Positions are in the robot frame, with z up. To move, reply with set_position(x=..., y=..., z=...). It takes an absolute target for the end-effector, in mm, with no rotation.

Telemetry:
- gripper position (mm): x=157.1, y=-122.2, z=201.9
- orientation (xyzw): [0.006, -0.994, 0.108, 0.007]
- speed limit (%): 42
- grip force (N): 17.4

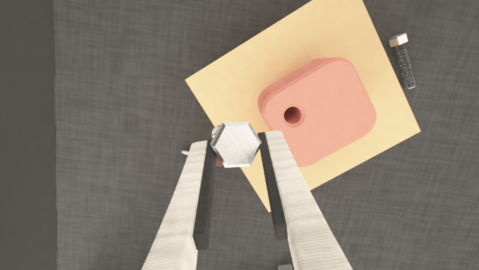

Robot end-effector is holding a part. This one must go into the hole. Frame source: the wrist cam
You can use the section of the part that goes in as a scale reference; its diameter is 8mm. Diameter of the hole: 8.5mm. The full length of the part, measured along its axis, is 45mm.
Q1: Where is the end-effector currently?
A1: x=157.1, y=-122.2, z=201.9

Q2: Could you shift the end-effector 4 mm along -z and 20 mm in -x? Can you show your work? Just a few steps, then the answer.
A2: Now at x=157.1, y=-122.2, z=201.9
Move by x=-20.0, y=0.0, z=-4.0
x: 157.1 - 20.0 = 137.1
y: -122.2 + 0.0 = -122.2
z: 201.9 - 4.0 = 197.9
So: set_position(x=137.1, y=-122.2, z=197.9)
